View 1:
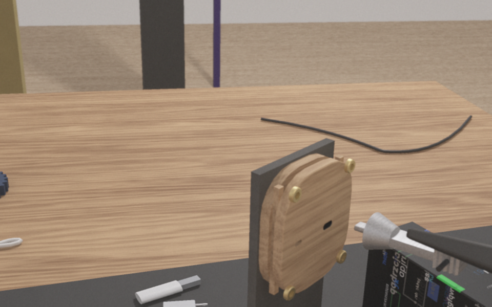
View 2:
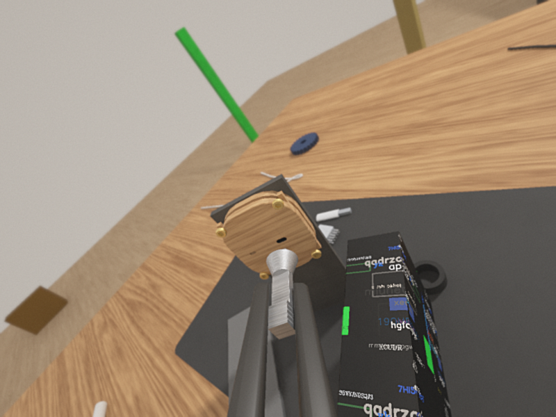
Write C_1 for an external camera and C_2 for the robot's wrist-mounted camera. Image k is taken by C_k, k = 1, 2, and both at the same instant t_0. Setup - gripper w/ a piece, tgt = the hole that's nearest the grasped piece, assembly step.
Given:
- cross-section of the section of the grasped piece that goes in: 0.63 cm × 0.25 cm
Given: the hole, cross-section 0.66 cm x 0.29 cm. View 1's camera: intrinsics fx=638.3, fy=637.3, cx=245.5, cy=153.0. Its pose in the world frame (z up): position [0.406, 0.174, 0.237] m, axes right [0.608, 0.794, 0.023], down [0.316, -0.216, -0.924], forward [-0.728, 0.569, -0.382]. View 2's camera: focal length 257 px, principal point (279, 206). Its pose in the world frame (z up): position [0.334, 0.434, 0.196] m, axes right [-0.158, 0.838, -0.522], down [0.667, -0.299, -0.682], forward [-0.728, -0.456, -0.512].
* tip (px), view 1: (357, 225)
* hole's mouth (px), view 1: (327, 225)
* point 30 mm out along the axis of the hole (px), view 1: (387, 249)
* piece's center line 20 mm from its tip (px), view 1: (399, 239)
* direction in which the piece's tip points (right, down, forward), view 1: [-0.77, -0.21, 0.61]
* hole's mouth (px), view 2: (281, 240)
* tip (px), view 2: (282, 251)
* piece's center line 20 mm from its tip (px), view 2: (282, 279)
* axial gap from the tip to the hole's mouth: 14 mm
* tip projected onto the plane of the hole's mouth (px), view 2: (281, 234)
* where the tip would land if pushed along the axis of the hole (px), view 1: (331, 215)
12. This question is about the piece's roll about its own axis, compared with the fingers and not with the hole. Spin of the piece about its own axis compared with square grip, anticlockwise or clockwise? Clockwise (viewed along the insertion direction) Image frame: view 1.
anticlockwise
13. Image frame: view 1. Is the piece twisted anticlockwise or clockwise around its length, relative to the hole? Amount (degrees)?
0°
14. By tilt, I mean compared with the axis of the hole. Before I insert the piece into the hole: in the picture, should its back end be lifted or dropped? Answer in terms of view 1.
Dropped
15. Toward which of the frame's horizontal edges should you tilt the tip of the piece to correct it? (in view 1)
Toward the top edge
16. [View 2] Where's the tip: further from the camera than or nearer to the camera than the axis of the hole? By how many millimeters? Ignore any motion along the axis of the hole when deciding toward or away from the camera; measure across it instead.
5 mm nearer
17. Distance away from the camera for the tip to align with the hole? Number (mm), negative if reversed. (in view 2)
5
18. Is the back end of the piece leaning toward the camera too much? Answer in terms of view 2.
Yes
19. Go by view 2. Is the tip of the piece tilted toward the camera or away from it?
away
